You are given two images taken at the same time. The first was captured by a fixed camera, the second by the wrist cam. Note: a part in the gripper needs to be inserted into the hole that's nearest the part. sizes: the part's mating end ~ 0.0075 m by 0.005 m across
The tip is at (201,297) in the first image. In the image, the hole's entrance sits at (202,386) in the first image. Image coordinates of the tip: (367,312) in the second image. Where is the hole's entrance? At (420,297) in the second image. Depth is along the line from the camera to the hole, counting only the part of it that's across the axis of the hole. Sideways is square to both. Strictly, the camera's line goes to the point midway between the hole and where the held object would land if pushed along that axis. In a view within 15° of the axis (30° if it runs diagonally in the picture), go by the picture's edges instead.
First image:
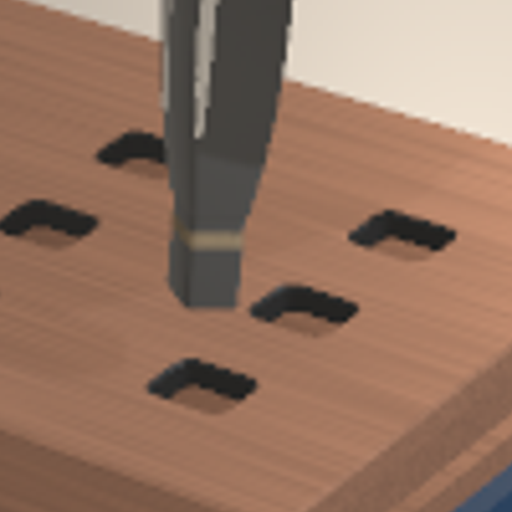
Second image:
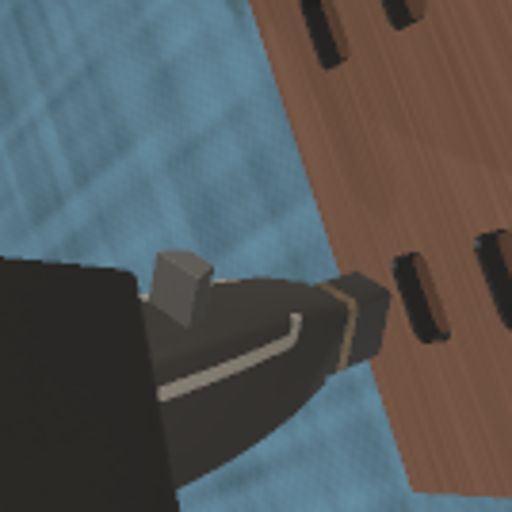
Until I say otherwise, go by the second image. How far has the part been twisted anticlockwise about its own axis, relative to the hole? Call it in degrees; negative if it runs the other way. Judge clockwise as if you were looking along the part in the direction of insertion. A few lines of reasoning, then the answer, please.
Across its tip, its midline runs from (360,346) to (373,278)
Matched to the hole, that would run from (379,351) to (354,275)
So it's rolled about 37° clockwise
Final answer: -37
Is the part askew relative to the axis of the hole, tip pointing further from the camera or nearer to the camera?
further
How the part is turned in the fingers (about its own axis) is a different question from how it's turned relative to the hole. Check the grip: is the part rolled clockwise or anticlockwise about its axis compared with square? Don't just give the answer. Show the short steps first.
Across its tip, its midline runs from (360,346) to (373,278)
Square in the fingers, that would run from (350,338) to (383,286)
So it's rolled about 20° anticlockwise
Final answer: anticlockwise
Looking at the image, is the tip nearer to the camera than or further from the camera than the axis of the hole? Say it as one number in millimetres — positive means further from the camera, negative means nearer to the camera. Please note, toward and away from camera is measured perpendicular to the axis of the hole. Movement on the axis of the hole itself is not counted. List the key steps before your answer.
The second image: tip at (367,312), hole at (420,297)
The first image: tip at (201,297), hole at (202,386)
Let g be the gap along the axis, d the offset away from the second image's camera, and s the offset downward in the second image
s ≈ -0.3 mm
In the second image it looks 5.6 mm out along the axis: 0.82 g + 0.57 d = 5.6
In the first image it looks 7.8 mm out along the axis: 0.85 g - 0.42 d - 0.32 s = 7.8
Solving: g = 8.1 mm, d = -1.9 mm
Final answer: -1.9
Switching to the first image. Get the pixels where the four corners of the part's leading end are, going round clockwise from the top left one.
(164,284), (219,284), (239,310), (184,310)
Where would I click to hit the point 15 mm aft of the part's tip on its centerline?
(215,133)
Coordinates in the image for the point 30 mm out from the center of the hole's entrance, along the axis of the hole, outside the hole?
(167,92)
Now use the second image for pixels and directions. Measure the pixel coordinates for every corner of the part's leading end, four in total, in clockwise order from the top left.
(354,267), (393,290), (379,359), (341,334)
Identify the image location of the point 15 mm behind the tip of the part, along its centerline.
(268,349)
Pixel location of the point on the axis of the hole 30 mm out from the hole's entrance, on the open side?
(172,386)
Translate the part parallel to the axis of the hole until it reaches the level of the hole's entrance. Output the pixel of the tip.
(428,290)
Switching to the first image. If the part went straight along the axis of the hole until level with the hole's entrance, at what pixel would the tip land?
(210,374)
